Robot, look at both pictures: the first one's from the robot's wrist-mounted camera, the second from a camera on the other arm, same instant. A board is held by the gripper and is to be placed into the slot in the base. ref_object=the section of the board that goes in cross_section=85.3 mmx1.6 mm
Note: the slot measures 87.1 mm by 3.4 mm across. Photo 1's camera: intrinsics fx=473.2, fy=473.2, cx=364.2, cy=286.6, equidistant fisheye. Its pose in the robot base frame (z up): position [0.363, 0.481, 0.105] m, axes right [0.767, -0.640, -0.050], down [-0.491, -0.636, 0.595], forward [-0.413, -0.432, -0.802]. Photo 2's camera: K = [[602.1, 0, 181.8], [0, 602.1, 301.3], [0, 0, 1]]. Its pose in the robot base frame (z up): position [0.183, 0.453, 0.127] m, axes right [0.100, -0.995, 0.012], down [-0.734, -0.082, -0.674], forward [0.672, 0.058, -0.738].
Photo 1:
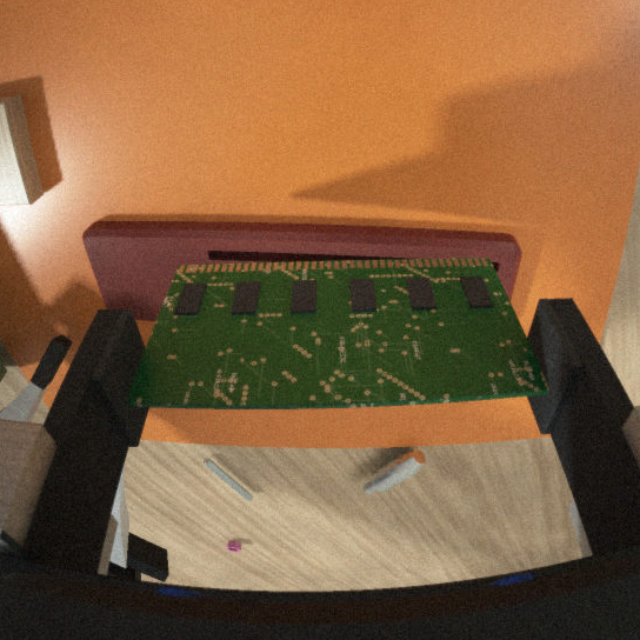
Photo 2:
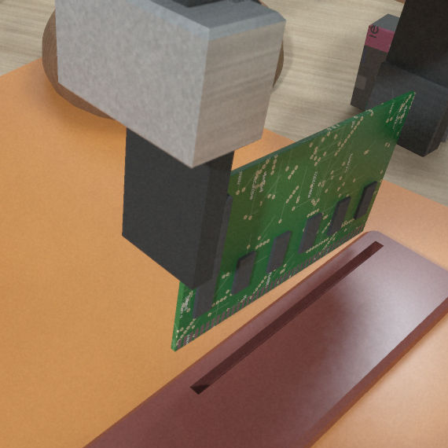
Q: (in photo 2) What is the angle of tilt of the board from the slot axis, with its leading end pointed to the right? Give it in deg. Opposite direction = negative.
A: -4
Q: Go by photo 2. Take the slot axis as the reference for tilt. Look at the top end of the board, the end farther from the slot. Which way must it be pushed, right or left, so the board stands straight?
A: Left
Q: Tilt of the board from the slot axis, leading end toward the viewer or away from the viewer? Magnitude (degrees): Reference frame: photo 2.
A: 5 deg toward
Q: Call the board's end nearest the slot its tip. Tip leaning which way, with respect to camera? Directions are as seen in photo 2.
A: Toward the camera.
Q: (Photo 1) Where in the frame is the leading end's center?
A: (334, 262)
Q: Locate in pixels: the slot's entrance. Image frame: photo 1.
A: (351, 260)
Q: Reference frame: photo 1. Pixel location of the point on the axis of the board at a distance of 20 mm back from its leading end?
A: (335, 311)
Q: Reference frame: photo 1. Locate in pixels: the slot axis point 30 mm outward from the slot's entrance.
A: (342, 329)
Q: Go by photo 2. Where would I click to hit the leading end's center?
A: (279, 282)
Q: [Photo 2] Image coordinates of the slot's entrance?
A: (297, 308)
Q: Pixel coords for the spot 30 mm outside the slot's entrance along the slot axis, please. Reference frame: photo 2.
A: (314, 233)
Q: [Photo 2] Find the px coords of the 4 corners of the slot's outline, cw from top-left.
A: (190, 386), (374, 241), (383, 246), (199, 394)
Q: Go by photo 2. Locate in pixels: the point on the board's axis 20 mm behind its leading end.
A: (295, 227)
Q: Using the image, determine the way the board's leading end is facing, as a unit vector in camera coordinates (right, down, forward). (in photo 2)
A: [-0.10, 0.72, 0.68]
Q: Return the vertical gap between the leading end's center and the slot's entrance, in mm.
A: 9.8
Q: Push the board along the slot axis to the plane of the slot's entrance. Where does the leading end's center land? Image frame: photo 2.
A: (275, 305)
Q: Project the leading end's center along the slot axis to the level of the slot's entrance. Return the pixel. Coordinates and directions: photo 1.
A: (337, 243)
